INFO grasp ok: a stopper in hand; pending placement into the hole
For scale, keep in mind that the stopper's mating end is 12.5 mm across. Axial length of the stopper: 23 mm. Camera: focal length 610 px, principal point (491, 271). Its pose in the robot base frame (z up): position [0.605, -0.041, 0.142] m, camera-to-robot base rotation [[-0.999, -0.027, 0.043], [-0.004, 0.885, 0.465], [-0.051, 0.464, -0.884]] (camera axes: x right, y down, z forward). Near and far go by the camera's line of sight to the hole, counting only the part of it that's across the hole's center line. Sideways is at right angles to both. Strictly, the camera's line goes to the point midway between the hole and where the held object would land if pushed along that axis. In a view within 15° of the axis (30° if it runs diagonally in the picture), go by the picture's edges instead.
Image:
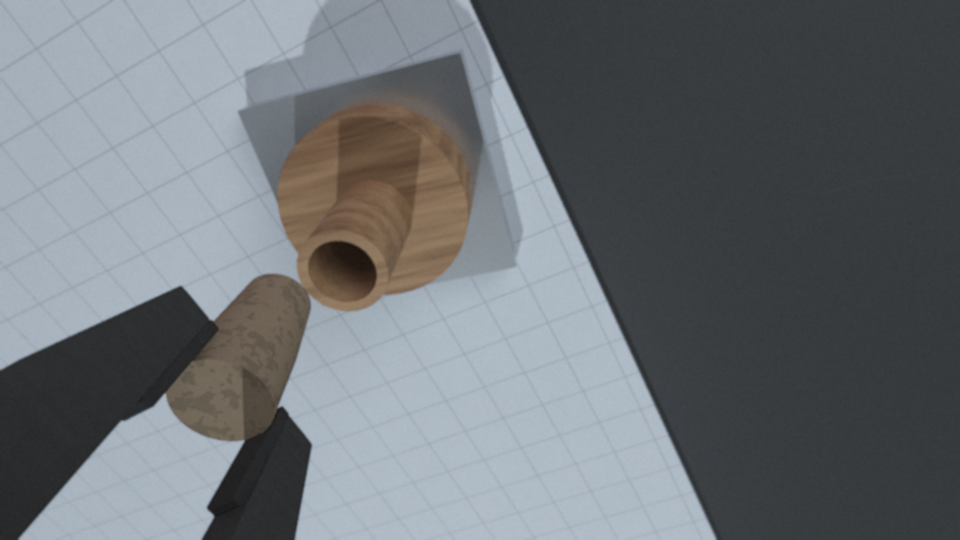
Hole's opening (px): (342, 272)
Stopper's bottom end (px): (278, 301)
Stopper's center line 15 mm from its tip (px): (244, 360)
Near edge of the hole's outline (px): (359, 246)
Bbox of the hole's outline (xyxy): [307, 240, 376, 301]
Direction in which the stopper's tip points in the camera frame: [0.00, -0.49, 0.87]
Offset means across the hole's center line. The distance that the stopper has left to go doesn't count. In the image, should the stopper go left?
No
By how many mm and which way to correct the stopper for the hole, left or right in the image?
6.3 mm right
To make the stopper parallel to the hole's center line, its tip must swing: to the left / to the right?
Right
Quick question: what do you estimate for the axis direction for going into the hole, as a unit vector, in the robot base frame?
[0.00, 0.00, -1.00]
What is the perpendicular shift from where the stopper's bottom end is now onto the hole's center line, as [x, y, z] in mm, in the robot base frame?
[-5.3, 3.5, 0.0]
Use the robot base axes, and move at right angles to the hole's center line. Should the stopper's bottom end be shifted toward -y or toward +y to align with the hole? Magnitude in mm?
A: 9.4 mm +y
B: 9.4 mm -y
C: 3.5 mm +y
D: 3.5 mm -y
C
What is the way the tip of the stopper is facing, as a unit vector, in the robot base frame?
[0.05, -0.03, -1.00]
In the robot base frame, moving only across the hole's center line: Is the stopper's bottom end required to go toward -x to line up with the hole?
Yes
